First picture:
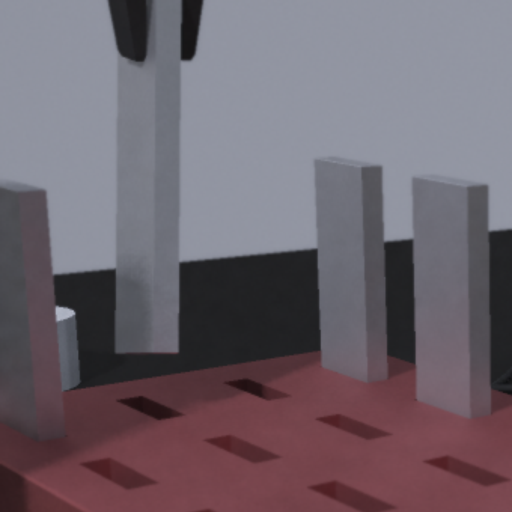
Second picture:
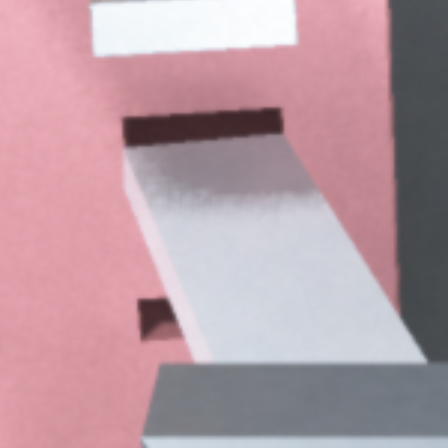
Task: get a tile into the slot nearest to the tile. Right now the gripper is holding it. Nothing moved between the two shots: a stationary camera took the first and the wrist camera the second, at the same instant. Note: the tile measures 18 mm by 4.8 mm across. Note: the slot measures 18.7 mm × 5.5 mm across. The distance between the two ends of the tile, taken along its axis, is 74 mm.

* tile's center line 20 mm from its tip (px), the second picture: (246, 241)
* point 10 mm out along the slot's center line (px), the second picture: (205, 159)
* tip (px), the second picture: (204, 159)
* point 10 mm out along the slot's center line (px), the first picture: (146, 357)
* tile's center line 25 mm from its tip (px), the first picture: (147, 223)
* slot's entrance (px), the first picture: (150, 407)
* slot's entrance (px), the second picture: (203, 134)
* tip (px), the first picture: (146, 353)
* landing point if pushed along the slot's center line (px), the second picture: (202, 134)
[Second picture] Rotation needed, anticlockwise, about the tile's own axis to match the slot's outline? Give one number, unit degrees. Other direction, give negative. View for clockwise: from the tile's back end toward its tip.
2
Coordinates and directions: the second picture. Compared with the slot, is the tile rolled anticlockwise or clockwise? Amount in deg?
clockwise, 2°
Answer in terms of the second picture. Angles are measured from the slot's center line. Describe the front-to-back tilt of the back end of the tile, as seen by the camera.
Leaning away from the camera
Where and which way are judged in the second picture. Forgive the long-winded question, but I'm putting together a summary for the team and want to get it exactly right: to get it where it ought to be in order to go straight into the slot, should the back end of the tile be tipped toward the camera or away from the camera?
Toward
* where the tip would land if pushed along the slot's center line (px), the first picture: (149, 407)
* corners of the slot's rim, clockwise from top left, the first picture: (114, 400), (141, 395), (186, 415), (158, 420)
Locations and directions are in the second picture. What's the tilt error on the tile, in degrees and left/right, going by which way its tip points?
11° left
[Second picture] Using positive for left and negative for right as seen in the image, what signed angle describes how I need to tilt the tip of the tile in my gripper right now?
-11°
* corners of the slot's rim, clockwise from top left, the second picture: (121, 117), (282, 106), (284, 152), (125, 162)
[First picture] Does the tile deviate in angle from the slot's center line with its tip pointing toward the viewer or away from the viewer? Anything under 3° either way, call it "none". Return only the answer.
toward
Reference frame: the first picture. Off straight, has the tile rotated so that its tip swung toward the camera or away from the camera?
Toward the camera
